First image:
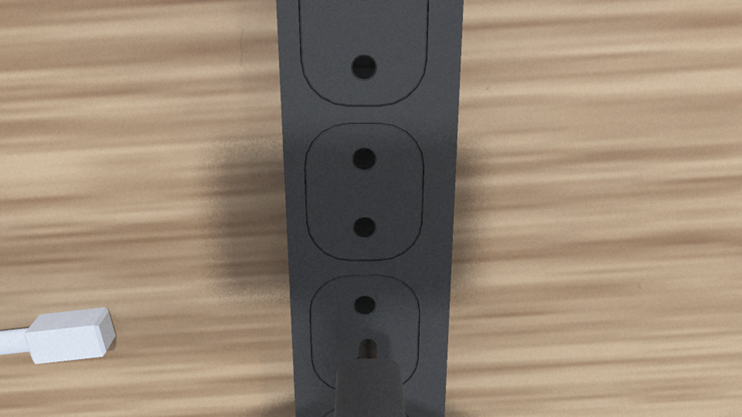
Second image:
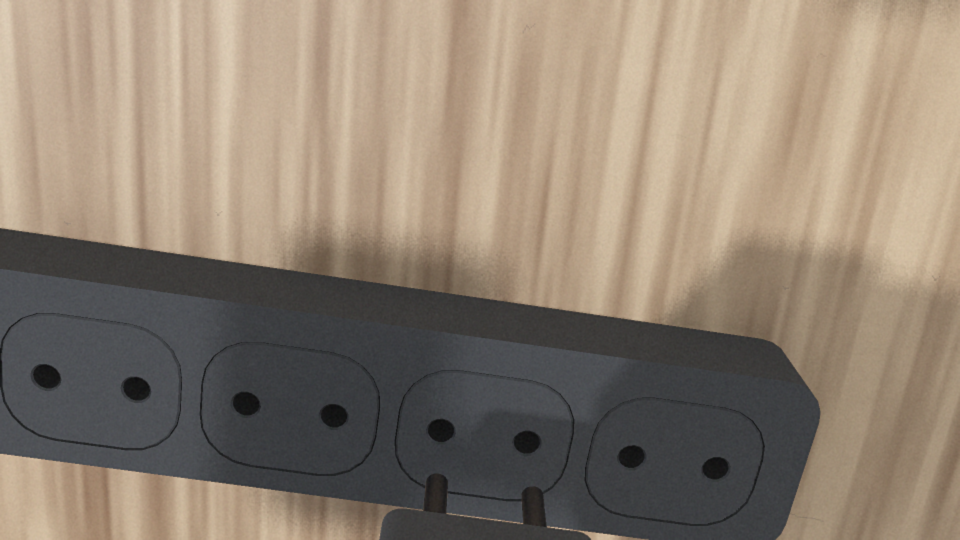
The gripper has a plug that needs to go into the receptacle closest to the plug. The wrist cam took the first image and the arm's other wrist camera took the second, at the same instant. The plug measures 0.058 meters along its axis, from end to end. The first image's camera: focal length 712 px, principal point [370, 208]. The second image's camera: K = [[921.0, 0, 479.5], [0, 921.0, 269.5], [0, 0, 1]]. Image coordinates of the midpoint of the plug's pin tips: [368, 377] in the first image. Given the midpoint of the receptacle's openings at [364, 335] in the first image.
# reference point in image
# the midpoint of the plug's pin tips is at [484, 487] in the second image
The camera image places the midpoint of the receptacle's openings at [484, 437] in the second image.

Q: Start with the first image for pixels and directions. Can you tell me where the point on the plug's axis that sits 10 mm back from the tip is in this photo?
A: [368, 401]
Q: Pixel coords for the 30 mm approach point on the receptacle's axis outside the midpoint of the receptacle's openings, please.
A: [365, 401]
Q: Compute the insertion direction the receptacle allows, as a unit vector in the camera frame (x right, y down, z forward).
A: [-0.02, -0.36, 0.93]
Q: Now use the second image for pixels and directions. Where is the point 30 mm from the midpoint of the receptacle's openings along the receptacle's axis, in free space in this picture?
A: [484, 521]
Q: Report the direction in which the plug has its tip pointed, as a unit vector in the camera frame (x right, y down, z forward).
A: [0.00, -0.35, 0.94]
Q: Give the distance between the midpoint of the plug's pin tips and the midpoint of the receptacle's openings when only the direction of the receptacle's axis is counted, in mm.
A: 20.0
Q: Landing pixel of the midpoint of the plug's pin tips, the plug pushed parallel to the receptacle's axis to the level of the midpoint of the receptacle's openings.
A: [484, 435]
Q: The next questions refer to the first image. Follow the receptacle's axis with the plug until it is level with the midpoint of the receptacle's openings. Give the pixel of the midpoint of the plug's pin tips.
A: [367, 335]
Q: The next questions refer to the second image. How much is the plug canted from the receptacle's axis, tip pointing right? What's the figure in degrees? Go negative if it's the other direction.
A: 0
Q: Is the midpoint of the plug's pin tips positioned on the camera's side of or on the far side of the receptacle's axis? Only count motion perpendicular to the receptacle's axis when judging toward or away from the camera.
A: camera's side
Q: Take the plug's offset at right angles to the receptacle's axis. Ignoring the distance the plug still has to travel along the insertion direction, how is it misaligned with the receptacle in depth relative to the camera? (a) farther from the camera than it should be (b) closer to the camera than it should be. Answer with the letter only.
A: b
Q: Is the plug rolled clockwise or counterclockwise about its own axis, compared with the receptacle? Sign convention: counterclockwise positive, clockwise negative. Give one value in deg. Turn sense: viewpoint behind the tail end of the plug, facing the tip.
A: 0
